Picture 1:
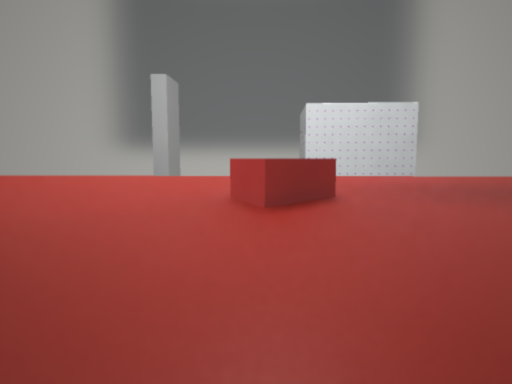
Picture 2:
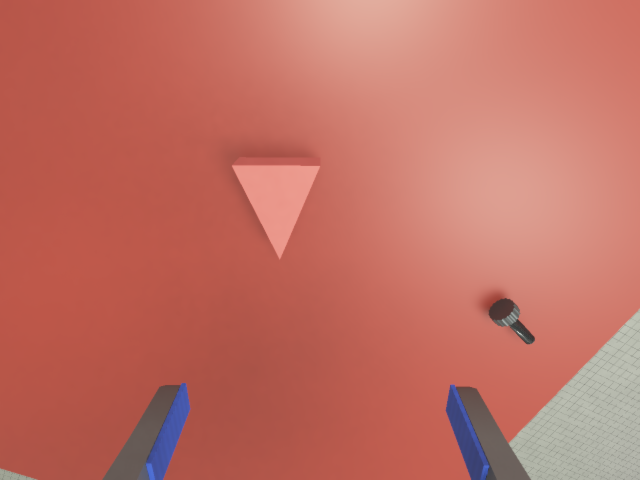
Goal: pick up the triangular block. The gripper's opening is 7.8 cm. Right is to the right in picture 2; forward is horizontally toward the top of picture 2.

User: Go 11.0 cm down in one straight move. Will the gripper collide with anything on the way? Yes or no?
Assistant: No
